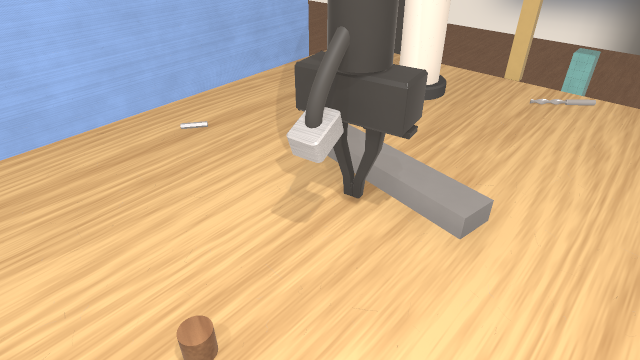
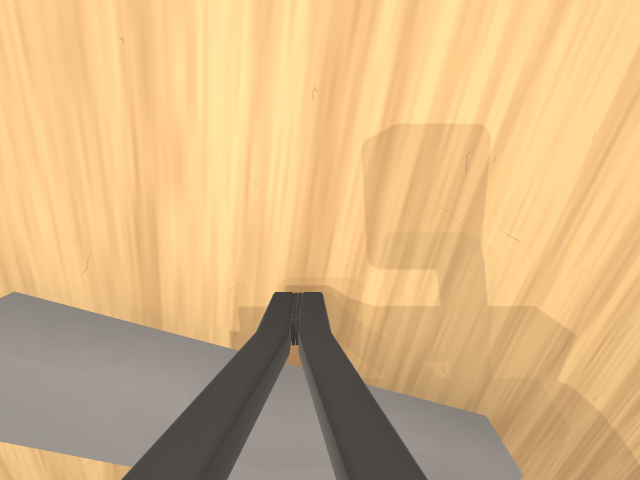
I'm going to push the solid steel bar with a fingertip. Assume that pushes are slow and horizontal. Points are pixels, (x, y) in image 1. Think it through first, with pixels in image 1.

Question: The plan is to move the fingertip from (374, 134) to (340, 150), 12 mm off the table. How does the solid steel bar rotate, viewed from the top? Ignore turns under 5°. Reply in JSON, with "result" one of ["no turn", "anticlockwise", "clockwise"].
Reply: Center of mass: (392, 170)
Looking along the push, its line passes 71 mm right of the center of mass.
Pushing on the right turns it counterclockwise.
Answer: {"result": "anticlockwise"}
